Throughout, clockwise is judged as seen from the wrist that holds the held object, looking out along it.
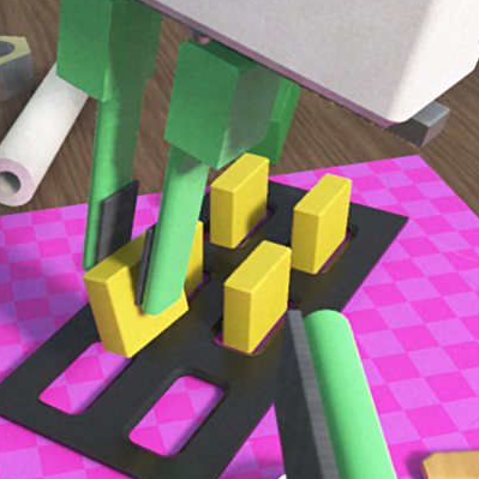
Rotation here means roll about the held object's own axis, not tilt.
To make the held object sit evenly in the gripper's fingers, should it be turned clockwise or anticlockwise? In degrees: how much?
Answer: Clockwise, 1 deg
